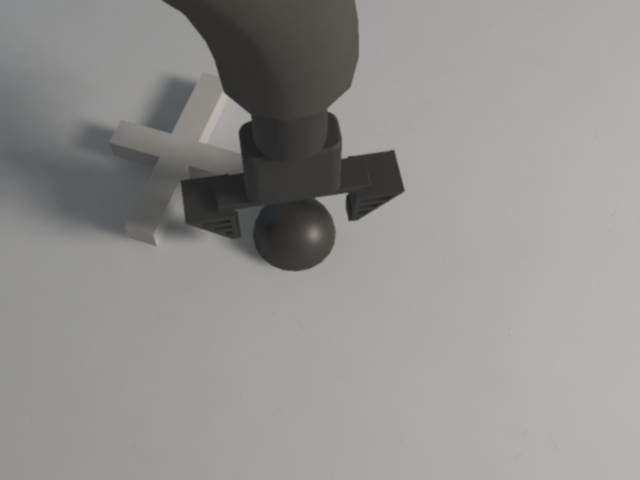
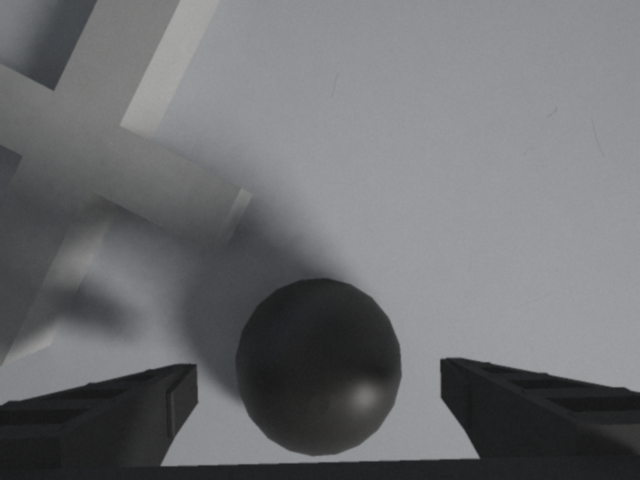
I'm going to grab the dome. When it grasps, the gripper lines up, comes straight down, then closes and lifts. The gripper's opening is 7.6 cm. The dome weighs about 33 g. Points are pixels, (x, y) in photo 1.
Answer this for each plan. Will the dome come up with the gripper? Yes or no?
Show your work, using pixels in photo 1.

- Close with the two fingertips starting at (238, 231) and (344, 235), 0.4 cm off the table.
Way in: clear.
The fingers overlap it by 2.5 cm from their tips.
Width at the pads: 5.8 cm
Once gripped, the pads press on it about 15° from head-on.
Weight: about 33 g
Center of mass: (294, 226), 0.2 cm horizontally from the middle of where it's gripped
The pads can hold that.
Answer: Yes
